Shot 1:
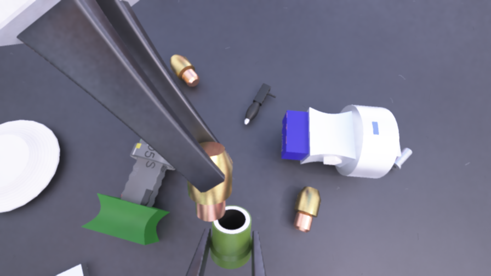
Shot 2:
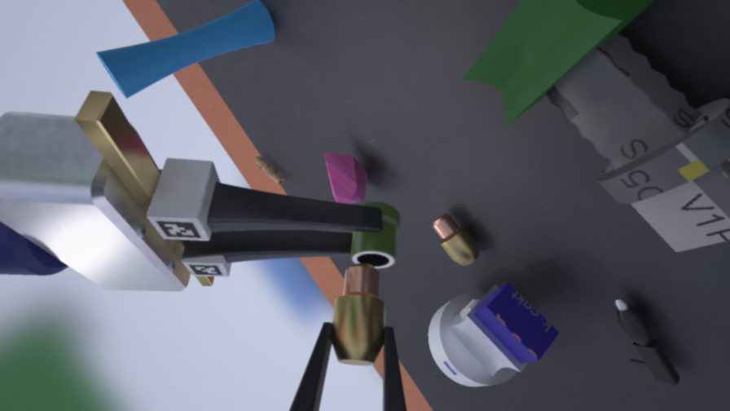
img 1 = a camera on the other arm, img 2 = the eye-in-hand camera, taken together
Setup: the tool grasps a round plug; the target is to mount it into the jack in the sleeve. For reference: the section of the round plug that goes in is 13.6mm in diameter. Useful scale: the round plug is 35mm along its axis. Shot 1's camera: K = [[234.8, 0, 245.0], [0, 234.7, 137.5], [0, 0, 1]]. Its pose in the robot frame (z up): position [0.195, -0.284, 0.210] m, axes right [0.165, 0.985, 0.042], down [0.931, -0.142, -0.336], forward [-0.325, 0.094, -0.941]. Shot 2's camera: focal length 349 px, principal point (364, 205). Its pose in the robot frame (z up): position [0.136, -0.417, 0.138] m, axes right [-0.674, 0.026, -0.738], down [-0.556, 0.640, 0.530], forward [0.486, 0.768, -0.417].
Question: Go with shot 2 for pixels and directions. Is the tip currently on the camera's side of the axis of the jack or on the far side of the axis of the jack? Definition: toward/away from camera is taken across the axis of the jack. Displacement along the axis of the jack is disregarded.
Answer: camera's side

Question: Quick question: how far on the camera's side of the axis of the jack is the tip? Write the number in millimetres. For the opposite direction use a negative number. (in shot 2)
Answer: +10.2
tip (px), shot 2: (363, 267)
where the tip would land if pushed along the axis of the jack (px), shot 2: (364, 249)
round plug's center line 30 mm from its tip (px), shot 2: (356, 348)

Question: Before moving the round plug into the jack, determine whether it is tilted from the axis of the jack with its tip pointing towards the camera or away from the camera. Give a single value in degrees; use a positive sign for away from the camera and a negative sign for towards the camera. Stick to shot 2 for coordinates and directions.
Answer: 0
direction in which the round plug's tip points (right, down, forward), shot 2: [0.07, -0.84, 0.53]
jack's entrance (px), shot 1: (231, 219)
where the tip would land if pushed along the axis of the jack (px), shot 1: (211, 226)
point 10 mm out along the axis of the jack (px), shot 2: (371, 282)
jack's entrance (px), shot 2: (373, 260)
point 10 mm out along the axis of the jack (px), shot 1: (232, 203)
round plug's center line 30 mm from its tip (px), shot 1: (209, 158)
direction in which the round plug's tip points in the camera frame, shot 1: [-0.05, 0.90, 0.44]
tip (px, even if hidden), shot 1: (210, 213)
